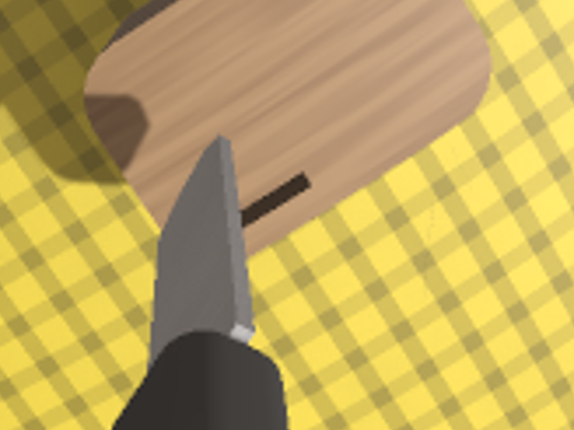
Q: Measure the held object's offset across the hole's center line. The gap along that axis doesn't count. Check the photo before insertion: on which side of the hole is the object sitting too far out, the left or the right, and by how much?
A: The left, 11.4 mm

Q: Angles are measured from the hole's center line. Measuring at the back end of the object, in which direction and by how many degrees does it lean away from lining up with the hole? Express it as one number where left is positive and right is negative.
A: -1.9°

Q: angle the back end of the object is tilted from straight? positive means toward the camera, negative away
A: -3.3°

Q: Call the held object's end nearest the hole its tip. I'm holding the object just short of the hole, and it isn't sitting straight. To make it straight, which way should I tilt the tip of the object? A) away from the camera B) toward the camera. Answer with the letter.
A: A

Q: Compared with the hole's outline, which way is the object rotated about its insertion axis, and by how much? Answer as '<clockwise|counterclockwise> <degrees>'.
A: counterclockwise 28.8

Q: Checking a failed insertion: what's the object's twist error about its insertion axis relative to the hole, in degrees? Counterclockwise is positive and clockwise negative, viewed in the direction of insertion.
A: 28.8°

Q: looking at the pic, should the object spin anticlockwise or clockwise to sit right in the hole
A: clockwise

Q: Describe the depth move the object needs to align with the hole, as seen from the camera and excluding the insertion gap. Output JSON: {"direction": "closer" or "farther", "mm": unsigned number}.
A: {"direction": "farther", "mm": 11.8}

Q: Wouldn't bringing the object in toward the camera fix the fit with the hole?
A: No
